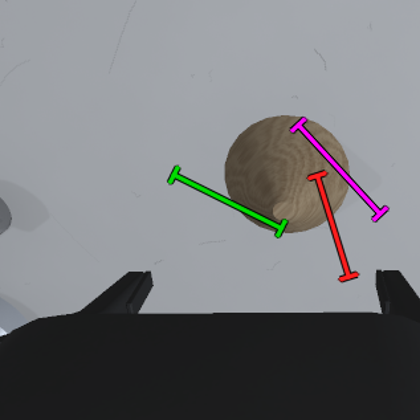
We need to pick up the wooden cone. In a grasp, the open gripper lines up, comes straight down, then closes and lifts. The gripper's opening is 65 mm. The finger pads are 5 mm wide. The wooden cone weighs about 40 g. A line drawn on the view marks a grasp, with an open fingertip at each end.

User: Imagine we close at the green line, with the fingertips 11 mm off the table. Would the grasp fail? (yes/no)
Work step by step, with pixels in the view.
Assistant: Open fingertips: [173, 174] and [281, 228]
Way in: a finger hits the wooden cone at [283, 228].
Answer: yes
